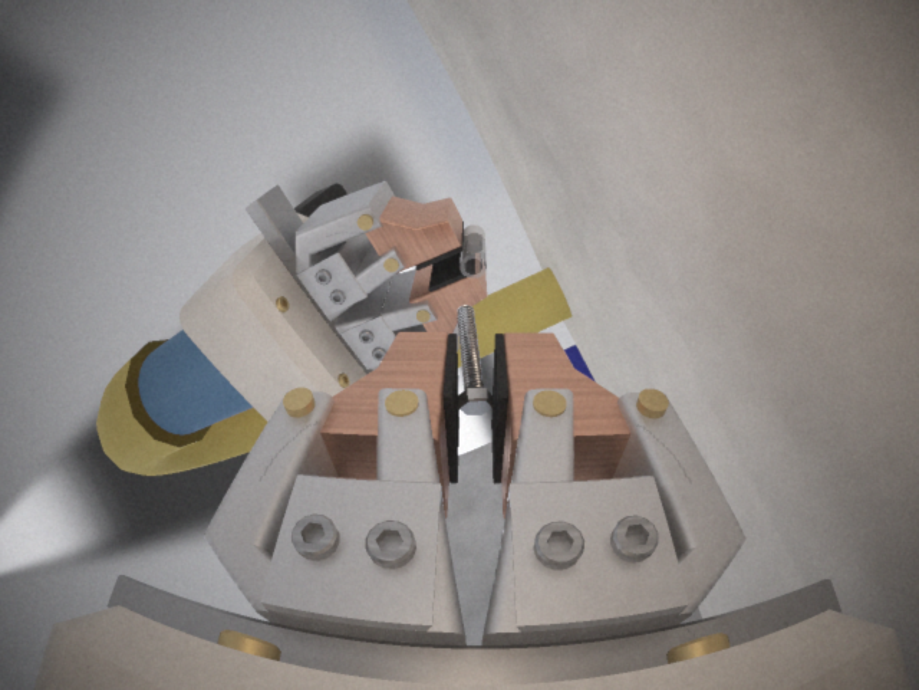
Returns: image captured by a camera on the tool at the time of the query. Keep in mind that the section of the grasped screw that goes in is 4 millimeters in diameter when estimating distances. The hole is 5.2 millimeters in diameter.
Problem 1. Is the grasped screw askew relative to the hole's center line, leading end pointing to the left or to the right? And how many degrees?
left, 6°
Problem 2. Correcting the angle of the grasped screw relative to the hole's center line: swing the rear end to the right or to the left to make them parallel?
left
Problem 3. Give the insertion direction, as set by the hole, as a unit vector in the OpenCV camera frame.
[0.01, -0.62, 0.79]
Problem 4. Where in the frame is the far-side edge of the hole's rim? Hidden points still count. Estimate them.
[473, 274]
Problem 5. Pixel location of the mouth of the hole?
[473, 266]
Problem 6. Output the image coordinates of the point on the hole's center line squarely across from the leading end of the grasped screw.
[472, 320]
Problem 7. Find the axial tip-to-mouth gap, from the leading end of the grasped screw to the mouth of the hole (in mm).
27.3 mm
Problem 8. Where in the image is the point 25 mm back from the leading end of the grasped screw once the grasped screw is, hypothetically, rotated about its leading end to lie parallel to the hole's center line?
[462, 387]
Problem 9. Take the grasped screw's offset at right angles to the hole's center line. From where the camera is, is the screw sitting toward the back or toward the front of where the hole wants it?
front
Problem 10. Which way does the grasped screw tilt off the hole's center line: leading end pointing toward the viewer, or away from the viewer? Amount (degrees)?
toward, 15°
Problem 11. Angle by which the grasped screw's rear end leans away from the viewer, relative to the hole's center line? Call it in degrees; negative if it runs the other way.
15
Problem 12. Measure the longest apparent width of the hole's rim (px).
18 px
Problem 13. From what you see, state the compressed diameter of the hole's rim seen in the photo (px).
16 px
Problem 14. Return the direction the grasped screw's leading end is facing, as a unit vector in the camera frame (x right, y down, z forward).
[-0.08, -0.79, 0.60]
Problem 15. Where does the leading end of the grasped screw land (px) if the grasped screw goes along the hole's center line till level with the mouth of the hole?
[467, 257]
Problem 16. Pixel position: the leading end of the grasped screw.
[465, 310]
